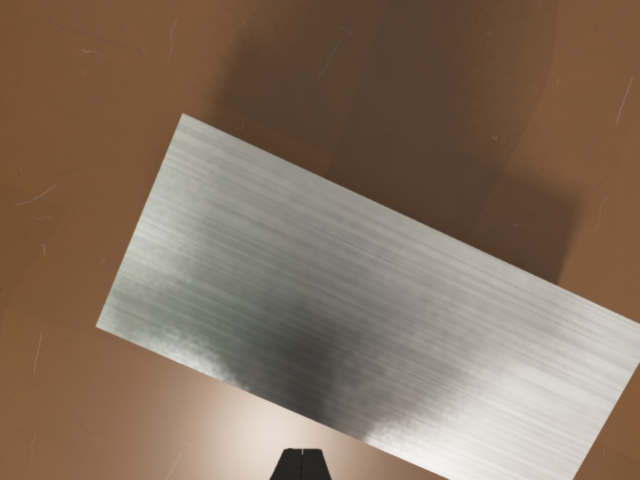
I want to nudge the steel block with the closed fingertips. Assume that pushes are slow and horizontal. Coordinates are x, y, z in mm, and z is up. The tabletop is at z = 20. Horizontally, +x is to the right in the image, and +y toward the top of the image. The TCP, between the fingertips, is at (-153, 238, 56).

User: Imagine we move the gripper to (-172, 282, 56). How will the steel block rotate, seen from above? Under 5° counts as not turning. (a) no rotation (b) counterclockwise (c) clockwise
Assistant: c

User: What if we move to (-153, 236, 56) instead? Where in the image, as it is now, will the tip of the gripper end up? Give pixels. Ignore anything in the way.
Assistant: (302, 461)

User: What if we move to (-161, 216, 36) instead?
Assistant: (280, 477)

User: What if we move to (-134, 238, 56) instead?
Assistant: (365, 454)

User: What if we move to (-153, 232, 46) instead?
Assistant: (304, 452)

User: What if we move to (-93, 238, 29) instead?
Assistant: (472, 409)
